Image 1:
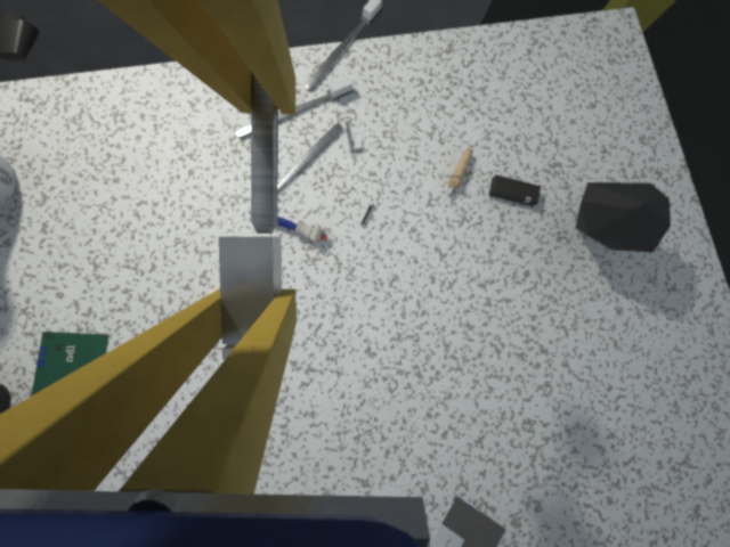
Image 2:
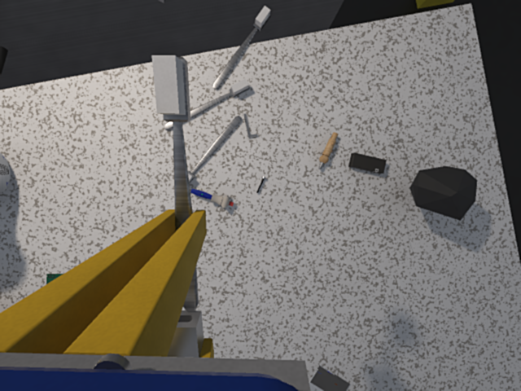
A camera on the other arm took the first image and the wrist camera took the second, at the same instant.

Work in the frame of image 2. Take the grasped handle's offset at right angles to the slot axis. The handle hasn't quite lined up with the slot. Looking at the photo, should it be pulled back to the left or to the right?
It should be pulled back to the left.
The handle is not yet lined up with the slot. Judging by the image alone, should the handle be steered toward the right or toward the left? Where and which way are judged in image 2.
Toward the left
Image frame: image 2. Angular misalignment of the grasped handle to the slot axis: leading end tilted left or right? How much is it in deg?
1.3 degrees left
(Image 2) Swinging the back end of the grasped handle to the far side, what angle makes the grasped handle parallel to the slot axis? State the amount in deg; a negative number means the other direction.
-1.1
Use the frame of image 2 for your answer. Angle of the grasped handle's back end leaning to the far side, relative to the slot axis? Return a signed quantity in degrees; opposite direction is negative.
1.1
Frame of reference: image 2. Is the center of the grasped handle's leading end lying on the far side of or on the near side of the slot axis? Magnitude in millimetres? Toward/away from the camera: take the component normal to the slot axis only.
4.2 mm to the far side
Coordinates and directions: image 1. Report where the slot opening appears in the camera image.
[251, 236]
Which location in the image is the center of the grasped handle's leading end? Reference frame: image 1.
[264, 233]
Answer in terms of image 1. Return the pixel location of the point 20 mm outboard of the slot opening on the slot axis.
[249, 176]
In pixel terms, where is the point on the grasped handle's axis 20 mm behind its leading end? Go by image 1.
[264, 176]
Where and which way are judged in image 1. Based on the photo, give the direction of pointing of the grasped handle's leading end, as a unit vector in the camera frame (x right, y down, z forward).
[-0.03, 1.00, 0.09]
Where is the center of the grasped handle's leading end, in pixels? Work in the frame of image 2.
[190, 309]
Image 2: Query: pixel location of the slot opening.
[182, 318]
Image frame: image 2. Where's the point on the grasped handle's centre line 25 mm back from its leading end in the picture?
[187, 268]
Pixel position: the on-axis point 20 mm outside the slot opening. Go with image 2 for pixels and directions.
[178, 285]
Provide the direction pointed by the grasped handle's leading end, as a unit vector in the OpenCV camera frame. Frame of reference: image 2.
[-0.01, 0.97, 0.25]
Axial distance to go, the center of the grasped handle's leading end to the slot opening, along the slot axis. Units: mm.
1.0 mm
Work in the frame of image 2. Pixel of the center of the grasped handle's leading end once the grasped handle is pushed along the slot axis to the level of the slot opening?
[190, 311]
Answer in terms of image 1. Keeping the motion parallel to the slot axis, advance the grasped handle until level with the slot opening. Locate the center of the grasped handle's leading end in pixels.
[264, 236]
